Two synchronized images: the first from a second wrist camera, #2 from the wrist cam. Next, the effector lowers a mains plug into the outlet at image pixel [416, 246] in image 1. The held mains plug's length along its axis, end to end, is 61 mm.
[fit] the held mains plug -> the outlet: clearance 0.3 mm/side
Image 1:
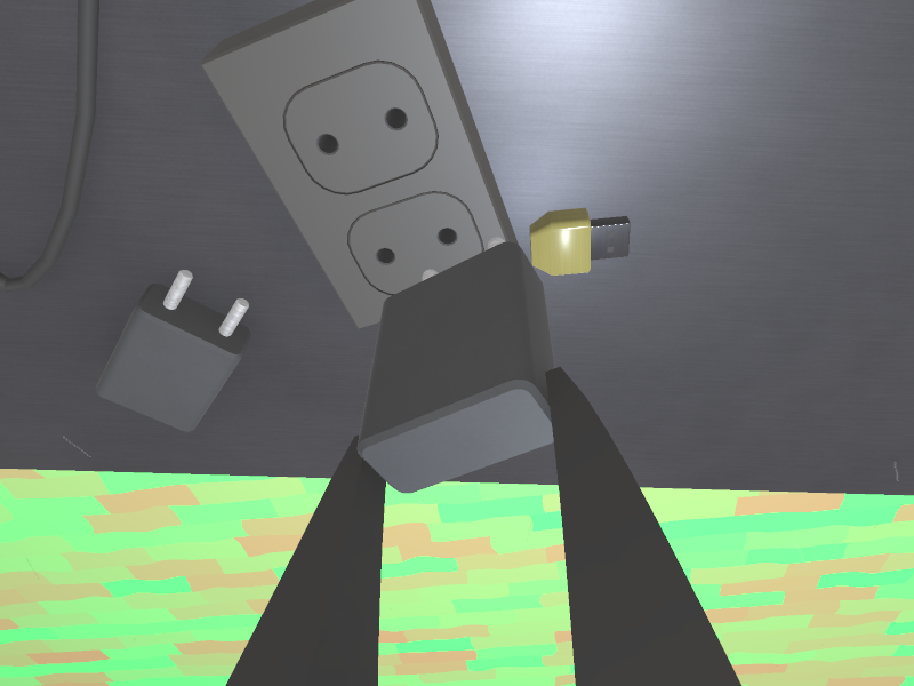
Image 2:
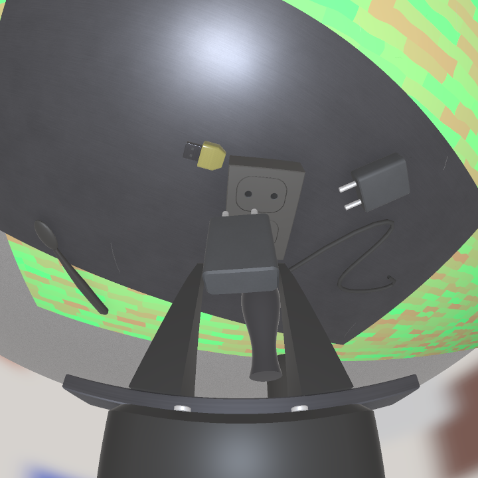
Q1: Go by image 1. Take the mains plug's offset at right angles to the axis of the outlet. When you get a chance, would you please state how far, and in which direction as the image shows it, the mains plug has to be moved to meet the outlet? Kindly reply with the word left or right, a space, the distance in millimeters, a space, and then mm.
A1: left 12.8 mm
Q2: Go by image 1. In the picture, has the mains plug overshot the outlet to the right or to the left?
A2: It has overshot to the right.
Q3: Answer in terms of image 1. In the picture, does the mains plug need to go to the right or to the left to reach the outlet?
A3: It needs to go to the left.
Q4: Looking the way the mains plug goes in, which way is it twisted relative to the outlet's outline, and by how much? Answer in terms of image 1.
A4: Counterclockwise, 10°
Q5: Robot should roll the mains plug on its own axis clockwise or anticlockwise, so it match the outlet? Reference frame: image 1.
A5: clockwise
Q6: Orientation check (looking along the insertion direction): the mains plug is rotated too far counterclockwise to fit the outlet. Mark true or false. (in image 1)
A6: True
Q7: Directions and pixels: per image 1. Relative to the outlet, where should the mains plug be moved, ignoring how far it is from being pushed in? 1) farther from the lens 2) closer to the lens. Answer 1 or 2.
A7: 1
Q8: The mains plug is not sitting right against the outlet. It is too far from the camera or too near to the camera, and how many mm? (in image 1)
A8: Too near to the camera, by 9.4 mm.
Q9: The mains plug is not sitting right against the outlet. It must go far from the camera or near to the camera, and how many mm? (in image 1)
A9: Far from the camera, by 9.4 mm.
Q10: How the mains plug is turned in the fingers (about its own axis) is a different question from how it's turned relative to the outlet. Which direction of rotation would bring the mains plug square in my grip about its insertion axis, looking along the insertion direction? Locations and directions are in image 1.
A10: Clockwise
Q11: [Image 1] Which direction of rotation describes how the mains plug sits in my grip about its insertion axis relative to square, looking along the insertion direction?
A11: Counterclockwise
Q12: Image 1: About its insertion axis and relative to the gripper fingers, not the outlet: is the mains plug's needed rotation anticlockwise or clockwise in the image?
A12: clockwise
